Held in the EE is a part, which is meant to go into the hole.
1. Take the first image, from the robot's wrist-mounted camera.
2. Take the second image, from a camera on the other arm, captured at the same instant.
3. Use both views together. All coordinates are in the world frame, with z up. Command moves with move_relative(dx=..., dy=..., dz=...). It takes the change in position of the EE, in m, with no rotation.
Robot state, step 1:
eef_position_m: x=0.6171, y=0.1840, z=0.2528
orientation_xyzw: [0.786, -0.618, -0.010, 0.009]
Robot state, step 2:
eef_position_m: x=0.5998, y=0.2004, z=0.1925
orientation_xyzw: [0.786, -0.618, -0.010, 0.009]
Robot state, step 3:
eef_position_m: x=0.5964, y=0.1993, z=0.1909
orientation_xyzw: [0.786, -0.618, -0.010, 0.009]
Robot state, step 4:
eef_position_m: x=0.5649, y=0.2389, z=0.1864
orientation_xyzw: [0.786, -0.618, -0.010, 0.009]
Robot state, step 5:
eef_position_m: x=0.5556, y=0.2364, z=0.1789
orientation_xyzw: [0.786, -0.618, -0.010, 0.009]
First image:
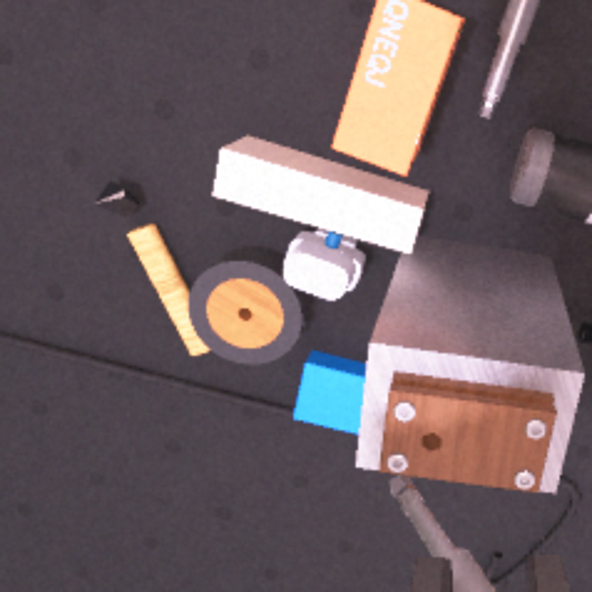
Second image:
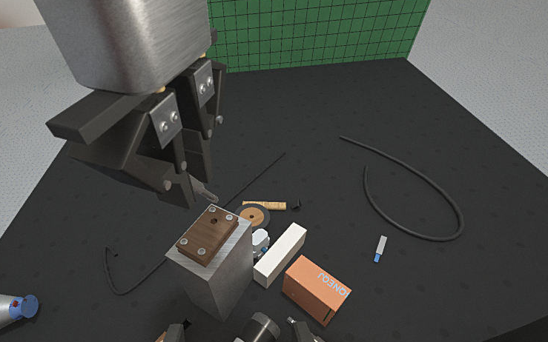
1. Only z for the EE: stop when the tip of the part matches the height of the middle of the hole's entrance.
move_relative(dx=0.0000, dy=0.0000, dz=-0.0200)
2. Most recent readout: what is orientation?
[0.786, -0.618, -0.010, 0.009]
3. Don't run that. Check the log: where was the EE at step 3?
x=0.5964, y=0.1993, z=0.1909
